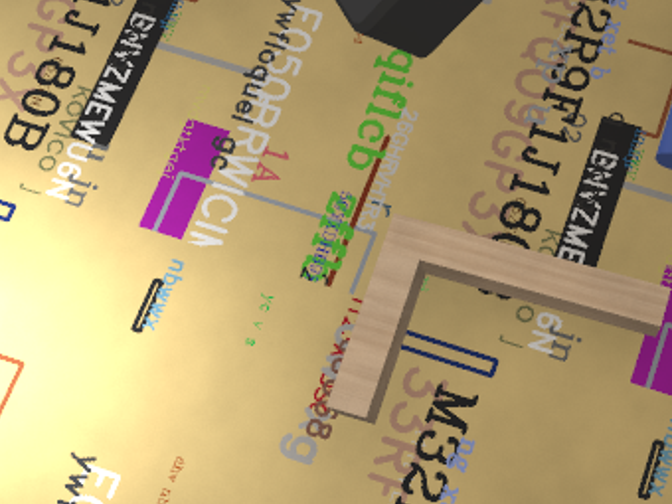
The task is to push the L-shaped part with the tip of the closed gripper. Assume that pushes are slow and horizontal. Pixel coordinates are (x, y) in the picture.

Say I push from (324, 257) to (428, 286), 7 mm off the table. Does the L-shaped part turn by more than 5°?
No.

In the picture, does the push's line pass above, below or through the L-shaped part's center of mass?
Through it
